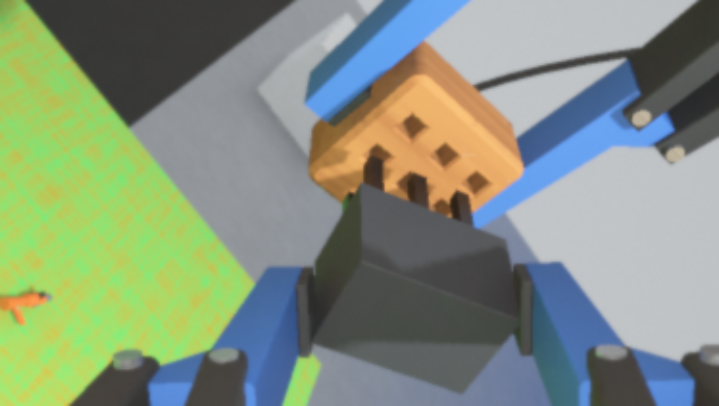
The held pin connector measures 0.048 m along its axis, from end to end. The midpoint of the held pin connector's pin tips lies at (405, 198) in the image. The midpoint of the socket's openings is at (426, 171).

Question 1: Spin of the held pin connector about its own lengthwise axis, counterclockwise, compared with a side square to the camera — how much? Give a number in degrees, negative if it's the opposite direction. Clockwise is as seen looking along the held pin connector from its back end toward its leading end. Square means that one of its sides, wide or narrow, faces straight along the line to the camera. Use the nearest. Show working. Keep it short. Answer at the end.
Across its leading end, its midline runs from (355, 178) to (453, 217)
Square to the camera, that would run from (350, 202) to (460, 193)
So it's rolled about 31° clockwise
Final answer: -31
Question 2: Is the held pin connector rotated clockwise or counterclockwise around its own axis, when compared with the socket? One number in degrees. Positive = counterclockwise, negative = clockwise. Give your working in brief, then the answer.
Across its leading end, its midline runs from (355, 178) to (453, 217)
Matched to the socket, that would run from (366, 165) to (442, 228)
So it's rolled about 19° counterclockwise
Final answer: 19
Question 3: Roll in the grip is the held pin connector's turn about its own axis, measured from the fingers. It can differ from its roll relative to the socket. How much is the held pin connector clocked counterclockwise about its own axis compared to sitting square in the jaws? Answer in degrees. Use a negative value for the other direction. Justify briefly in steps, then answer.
Across its leading end, its midline runs from (355, 178) to (453, 217)
Square in the fingers, that would run from (350, 200) to (460, 195)
So it's rolled about 29° clockwise
Final answer: -29
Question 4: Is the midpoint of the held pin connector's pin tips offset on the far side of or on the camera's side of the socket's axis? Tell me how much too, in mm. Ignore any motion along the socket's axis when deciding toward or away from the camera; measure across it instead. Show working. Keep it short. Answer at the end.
Leading end at (405, 198), socket at (426, 171)
Gap along the axis ≈ 7.4 mm
Pushed straight in, it lands at (404, 181)
Its miss has a component of 7.7 px away from the camera
Scale that way ≈ 3.23 px/mm
Offset = 7.7 / 3.23 = 2.4 mm
Final answer: 2.4 mm to the far side
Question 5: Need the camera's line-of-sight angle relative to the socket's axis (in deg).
34
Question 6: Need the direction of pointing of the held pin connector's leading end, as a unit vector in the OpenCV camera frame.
[0.01, -0.62, 0.78]
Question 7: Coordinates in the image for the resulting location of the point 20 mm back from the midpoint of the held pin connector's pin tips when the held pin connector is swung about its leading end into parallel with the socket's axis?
(409, 248)
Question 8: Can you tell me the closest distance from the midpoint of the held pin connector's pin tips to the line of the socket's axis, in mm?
6.3
